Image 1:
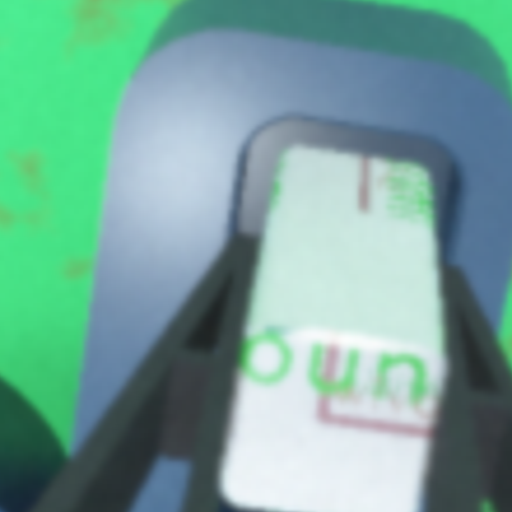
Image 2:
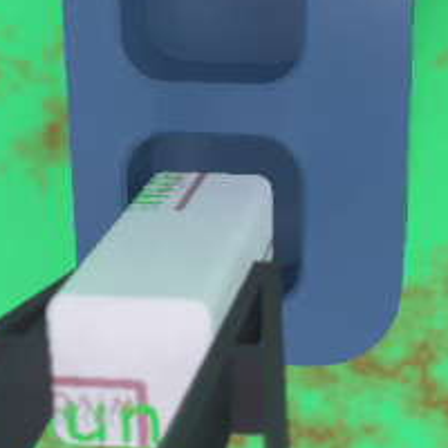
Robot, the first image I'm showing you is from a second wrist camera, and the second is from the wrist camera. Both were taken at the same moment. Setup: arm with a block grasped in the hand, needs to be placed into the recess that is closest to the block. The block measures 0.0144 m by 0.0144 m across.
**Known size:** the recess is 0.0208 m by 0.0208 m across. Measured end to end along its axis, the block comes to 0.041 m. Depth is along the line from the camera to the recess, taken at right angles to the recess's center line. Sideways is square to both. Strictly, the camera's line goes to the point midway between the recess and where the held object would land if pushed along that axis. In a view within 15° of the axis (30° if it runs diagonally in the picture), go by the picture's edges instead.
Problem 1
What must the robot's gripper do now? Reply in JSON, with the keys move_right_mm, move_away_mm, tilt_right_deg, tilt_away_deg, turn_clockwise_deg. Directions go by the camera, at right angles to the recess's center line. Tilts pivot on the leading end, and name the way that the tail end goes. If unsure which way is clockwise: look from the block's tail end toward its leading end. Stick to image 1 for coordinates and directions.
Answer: {"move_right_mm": -0.1, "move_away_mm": 0.9, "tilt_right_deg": 0, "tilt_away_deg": 0, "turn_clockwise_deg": 0}
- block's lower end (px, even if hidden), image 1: (345, 225)
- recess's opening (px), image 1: (343, 233)
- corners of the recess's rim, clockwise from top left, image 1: (251, 113), (468, 148), (431, 347), (219, 316)
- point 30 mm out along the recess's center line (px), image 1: (334, 370)
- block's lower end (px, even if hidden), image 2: (212, 230)
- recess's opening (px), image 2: (212, 222)
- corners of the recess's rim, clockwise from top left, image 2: (123, 135), (299, 141), (299, 307), (130, 300)
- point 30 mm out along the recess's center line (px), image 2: (158, 317)
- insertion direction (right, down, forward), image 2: [0.05, -0.31, 0.95]
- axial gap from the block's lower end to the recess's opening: 0 mm
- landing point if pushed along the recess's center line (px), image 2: (212, 230)
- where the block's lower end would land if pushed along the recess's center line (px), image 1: (345, 224)
